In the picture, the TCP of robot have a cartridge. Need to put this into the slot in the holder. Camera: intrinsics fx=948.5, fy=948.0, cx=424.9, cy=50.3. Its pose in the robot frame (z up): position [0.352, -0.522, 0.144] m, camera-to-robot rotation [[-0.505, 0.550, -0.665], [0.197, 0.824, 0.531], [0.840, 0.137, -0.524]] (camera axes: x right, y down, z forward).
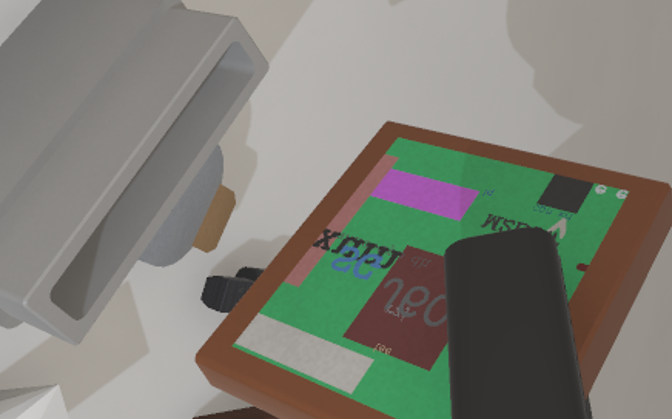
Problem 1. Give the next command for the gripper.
Tilt the cartridge's tail end 2° away from the camera, pivoting on its leading end. Turn it 10° counterclockwise, as seen from its tail end. Shift the cartridge 4.0 mm up in the image and 9.0 mm towards the camera. Then guide it straight in.
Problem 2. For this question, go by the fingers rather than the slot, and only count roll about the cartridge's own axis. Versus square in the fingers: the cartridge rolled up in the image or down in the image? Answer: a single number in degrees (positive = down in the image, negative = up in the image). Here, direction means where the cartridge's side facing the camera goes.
0
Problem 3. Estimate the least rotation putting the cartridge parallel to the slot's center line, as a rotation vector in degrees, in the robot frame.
[-1, -2, 0]
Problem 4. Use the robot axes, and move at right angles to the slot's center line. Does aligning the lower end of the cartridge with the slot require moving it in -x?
No
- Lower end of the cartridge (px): [306, 240]
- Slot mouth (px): [162, 171]
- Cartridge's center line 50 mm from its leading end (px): [594, 336]
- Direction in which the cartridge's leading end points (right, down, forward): [-0.82, -0.14, 0.56]
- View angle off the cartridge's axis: 52°
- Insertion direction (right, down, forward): [-0.84, -0.14, 0.52]
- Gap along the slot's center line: 25.9 mm
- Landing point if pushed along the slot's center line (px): [190, 204]
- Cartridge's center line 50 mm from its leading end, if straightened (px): [600, 332]
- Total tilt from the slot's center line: 2°
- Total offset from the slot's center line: 9.9 mm
